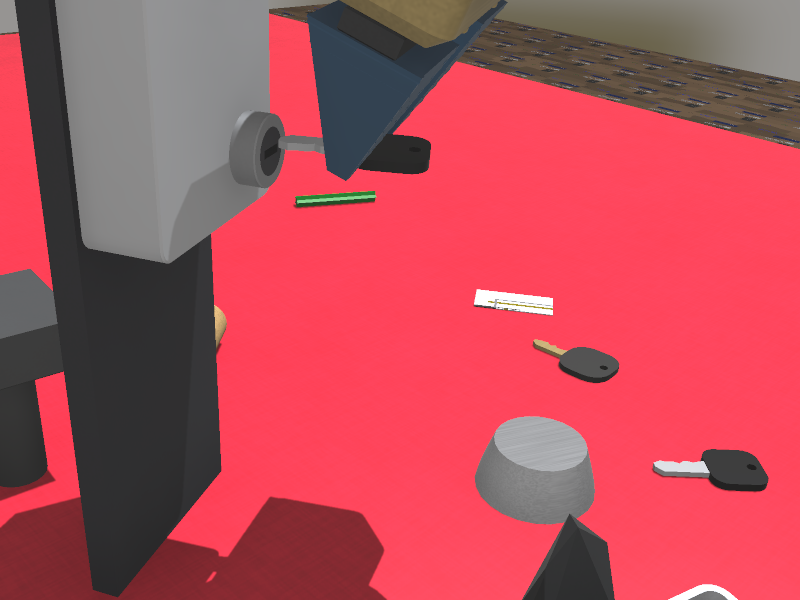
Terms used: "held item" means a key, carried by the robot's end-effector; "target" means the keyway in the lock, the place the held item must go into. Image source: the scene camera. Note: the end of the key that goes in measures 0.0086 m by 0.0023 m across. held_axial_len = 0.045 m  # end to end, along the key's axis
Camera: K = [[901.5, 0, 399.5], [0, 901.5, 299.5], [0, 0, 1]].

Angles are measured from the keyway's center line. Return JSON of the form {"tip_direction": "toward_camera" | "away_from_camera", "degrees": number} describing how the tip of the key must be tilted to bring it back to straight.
{"tip_direction": "away_from_camera", "degrees": 13}
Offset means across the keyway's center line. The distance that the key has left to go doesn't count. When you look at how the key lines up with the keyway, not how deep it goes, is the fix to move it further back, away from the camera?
No
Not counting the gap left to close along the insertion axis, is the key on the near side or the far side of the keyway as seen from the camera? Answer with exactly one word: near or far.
far
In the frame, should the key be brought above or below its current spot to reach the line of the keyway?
Below
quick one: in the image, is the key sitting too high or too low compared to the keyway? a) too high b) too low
a
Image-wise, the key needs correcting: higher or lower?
Lower
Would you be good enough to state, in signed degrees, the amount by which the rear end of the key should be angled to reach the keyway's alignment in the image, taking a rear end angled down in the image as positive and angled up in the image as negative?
+3°
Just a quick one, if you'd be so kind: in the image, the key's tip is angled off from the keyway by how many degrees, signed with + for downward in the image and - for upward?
+3°
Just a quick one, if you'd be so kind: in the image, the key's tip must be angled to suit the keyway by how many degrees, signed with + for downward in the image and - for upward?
-3°
